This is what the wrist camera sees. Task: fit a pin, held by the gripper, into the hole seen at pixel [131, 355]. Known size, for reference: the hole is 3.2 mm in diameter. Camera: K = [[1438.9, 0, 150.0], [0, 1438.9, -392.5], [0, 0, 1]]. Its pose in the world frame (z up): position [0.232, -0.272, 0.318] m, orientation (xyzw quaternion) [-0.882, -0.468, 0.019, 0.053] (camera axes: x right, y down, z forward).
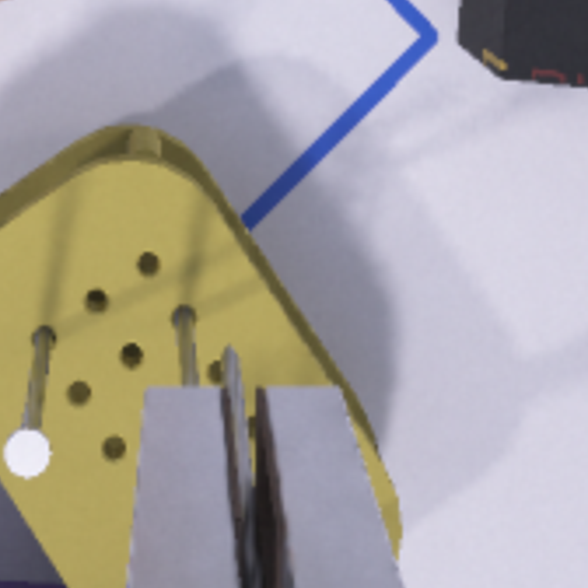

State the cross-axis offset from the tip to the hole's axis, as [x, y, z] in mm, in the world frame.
[0.7, -15.5, 0.0]
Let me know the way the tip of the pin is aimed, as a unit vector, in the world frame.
[-0.08, 0.08, -0.99]
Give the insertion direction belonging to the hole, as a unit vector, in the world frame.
[0.00, 0.00, -1.00]
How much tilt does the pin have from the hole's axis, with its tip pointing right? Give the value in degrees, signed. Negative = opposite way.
1.5
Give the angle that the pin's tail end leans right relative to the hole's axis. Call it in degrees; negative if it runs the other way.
-1.5
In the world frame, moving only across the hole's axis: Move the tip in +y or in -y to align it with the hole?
-y
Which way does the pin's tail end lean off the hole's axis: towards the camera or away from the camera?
Away
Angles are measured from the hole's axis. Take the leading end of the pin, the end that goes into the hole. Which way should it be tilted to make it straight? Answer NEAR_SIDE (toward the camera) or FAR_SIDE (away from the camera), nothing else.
FAR_SIDE
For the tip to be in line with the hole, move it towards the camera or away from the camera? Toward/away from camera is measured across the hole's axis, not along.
Away
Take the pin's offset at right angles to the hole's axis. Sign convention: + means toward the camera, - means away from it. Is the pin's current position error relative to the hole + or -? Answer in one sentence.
The error is +.
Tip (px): (228,345)
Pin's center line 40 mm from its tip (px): (249,546)
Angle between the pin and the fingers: 0.0°
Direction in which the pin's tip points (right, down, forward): [0.00, 0.00, 1.00]
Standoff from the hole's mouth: 0.0207 m
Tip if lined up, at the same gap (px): (132,421)
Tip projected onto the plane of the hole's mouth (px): (218,287)
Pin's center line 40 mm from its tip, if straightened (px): (255,501)
